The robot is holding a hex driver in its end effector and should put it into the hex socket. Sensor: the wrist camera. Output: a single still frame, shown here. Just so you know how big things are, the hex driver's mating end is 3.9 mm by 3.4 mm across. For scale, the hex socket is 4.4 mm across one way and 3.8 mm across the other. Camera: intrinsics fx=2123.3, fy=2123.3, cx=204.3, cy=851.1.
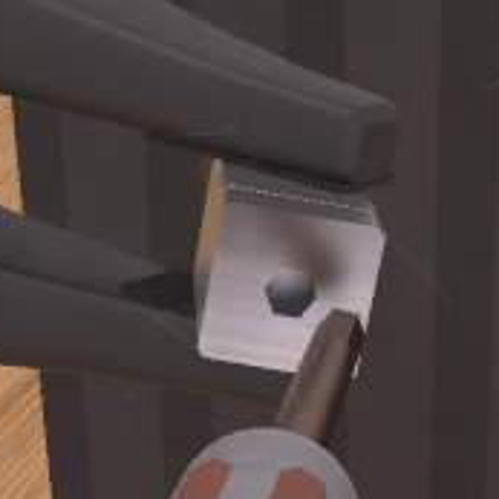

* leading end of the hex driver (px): (341, 331)
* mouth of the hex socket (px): (290, 293)
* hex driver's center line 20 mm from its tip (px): (315, 398)
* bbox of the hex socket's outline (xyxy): [265, 268, 315, 318]
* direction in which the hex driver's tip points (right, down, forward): [0.15, -0.45, 0.88]
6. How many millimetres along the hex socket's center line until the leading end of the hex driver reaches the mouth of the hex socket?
Can't tell exactly when looking along the axis: about 0 to 17 mm. A side view would help.
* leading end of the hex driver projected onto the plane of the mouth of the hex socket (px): (333, 305)
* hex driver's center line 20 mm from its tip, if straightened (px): (363, 408)
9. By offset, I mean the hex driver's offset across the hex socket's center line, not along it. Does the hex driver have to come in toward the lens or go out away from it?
in
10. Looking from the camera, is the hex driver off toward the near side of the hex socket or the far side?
Far side
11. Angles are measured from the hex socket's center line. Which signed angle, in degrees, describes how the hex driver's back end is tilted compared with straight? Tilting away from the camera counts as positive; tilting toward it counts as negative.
-5°
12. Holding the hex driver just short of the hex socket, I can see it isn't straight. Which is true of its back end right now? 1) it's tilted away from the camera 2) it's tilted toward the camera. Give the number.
2
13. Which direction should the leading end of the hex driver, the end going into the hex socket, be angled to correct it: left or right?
left
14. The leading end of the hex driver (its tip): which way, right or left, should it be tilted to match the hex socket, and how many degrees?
Left, 9°
